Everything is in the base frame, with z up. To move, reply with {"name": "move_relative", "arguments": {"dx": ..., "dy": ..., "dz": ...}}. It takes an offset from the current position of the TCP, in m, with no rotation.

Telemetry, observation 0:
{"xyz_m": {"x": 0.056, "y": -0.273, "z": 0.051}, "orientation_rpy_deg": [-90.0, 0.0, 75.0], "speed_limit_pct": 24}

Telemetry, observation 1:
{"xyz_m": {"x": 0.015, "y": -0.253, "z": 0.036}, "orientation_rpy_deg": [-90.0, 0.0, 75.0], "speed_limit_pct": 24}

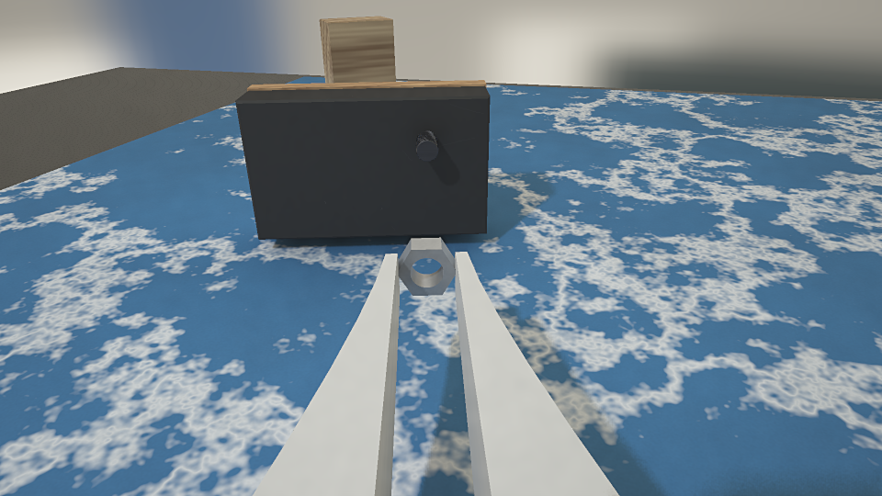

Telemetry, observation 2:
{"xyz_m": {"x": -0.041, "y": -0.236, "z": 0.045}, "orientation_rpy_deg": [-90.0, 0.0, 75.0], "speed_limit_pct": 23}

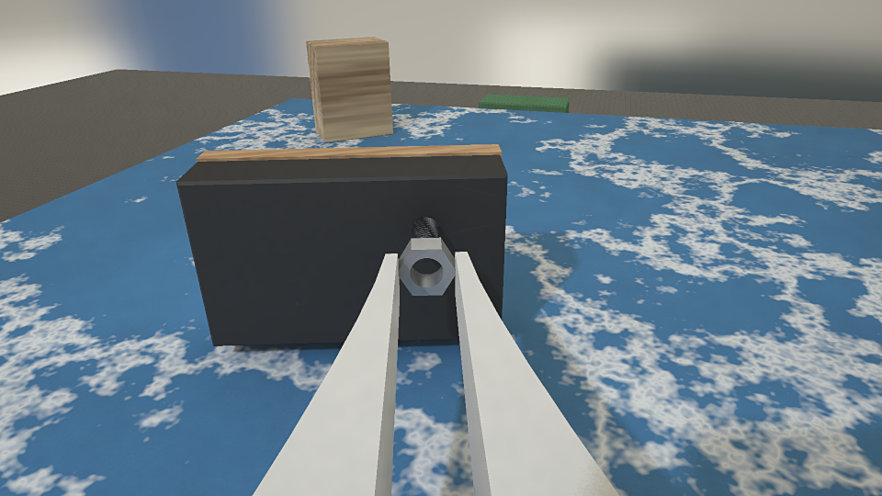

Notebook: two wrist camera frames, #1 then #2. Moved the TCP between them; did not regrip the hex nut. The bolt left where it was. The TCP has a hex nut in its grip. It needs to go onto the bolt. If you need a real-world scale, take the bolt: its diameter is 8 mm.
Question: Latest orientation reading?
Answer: [-90.0, 0.0, 75.0]
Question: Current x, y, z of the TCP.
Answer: {"x": -0.041, "y": -0.236, "z": 0.045}
